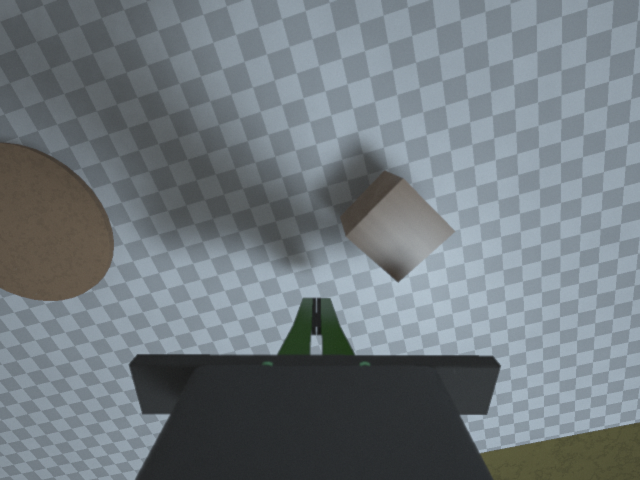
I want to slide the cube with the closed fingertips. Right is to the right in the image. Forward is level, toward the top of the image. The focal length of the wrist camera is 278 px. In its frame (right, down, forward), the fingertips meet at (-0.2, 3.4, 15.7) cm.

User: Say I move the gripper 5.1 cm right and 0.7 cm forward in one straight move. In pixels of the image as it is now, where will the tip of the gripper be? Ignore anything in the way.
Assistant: (408, 290)

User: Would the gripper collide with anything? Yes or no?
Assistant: No

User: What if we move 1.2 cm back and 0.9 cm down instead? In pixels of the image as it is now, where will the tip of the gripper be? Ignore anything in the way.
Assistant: (316, 310)

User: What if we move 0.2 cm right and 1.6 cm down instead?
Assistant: (320, 287)

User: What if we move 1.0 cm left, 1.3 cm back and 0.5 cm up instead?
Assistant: (298, 325)

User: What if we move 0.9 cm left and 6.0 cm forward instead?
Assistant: (297, 195)

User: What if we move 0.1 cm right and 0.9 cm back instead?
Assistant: (317, 314)
